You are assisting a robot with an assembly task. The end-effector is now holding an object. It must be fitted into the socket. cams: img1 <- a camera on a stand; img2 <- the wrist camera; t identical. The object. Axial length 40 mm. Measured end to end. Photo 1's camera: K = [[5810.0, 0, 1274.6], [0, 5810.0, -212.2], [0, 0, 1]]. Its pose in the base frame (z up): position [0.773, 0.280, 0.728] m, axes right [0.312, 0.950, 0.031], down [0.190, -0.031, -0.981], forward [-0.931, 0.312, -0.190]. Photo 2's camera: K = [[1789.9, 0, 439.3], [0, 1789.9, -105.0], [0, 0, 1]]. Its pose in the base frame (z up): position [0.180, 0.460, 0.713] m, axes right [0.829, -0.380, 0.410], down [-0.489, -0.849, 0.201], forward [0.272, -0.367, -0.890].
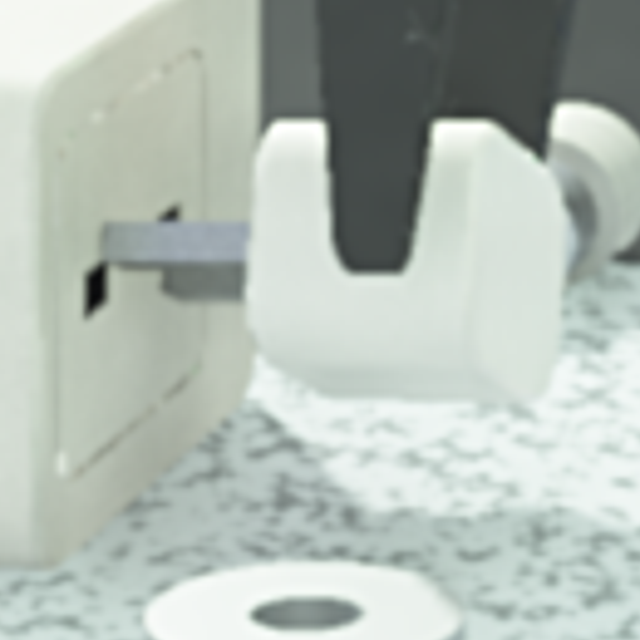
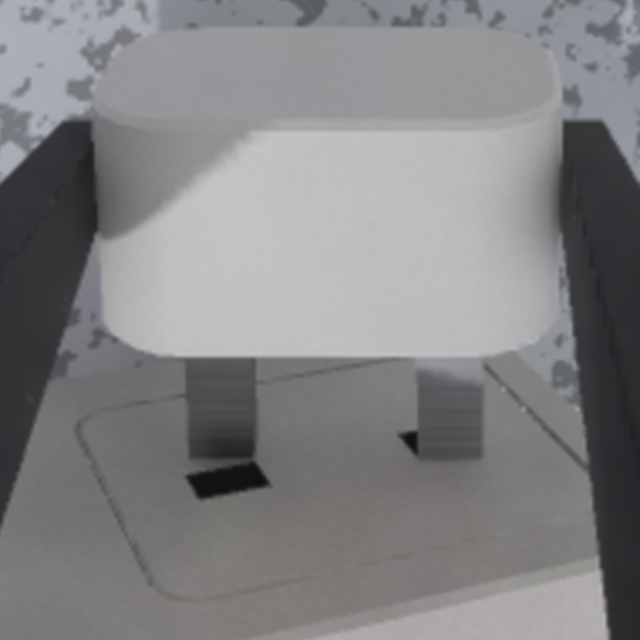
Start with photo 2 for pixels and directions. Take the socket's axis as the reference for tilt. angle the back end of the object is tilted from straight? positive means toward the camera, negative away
+3.5°
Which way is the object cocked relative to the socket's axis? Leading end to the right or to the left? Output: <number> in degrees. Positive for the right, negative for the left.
2.0
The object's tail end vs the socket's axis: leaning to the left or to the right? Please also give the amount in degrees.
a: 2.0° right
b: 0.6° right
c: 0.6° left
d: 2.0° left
d
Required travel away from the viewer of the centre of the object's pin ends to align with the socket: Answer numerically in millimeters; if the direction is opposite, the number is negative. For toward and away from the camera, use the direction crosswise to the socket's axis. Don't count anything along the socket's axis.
-0.2
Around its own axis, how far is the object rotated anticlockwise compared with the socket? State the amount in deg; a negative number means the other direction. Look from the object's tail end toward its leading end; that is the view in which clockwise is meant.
-24.2
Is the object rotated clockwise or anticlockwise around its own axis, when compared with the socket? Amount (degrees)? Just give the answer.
24.2° clockwise
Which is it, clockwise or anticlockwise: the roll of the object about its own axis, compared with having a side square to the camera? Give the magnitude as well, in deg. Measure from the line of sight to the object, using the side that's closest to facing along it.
3.7° clockwise
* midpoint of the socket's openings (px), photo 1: [133, 259]
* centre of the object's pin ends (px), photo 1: [139, 262]
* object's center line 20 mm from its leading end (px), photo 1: [331, 264]
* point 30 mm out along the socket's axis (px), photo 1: [417, 280]
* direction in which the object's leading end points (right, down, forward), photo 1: [-1.00, 0.00, 0.09]
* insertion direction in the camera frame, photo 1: [-0.99, -0.06, 0.14]
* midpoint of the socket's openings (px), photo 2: [336, 459]
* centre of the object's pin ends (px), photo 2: [336, 451]
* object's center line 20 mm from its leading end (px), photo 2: [333, 265]
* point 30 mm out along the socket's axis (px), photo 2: [342, 167]
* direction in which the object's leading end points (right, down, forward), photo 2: [0.00, 0.96, 0.27]
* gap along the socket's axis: 0.7 mm
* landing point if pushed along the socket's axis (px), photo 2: [336, 458]
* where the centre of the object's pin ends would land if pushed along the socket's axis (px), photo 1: [132, 261]
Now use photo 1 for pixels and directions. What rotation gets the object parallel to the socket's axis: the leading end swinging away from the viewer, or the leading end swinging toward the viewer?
away
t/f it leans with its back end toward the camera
false
